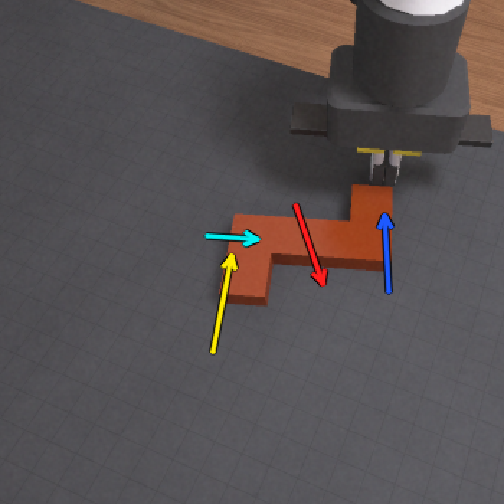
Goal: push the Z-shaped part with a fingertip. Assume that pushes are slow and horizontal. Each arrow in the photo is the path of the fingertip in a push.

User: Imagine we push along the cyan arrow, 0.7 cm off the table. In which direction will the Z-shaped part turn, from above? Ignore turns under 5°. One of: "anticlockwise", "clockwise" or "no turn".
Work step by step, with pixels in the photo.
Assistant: The push goes from [207, 235] to [257, 239].
In the photo, it goes mostly right.
The center of mass is at [311, 242].
The push's line passes through the center of mass.
Pushing right, through the center of mass, slides it with almost no turn.
Answer: no turn
